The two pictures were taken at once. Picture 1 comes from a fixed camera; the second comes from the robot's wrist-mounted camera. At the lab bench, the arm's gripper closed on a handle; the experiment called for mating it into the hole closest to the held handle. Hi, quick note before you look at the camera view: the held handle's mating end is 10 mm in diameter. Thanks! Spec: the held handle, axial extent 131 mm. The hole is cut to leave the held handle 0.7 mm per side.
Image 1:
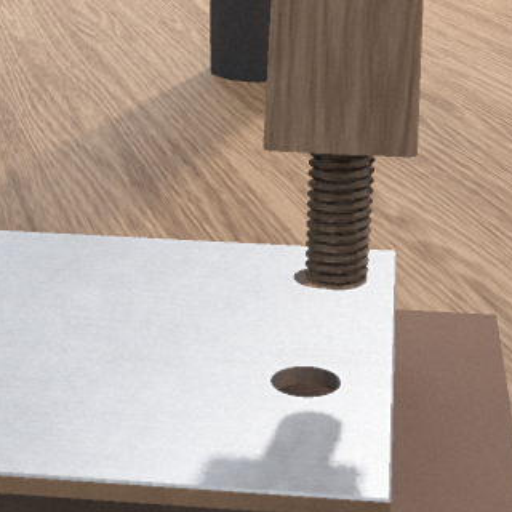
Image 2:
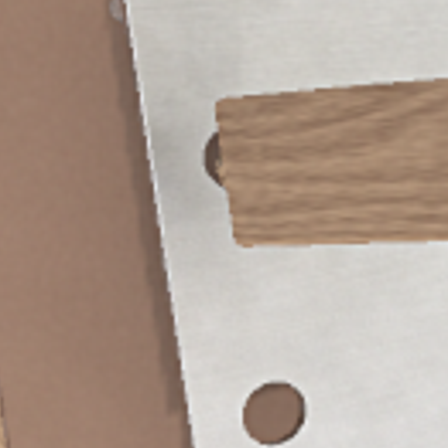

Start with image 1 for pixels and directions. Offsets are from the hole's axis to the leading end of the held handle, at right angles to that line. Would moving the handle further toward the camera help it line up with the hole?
Yes
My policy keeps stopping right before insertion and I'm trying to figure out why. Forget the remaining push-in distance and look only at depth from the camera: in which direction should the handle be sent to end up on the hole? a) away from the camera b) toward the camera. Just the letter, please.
b
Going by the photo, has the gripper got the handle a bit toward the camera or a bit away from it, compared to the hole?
A bit away from the camera, 1.2 mm.
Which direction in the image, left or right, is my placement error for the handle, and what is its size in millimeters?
Right, 4.1 mm
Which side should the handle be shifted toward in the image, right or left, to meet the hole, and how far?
Left, 4.1 mm
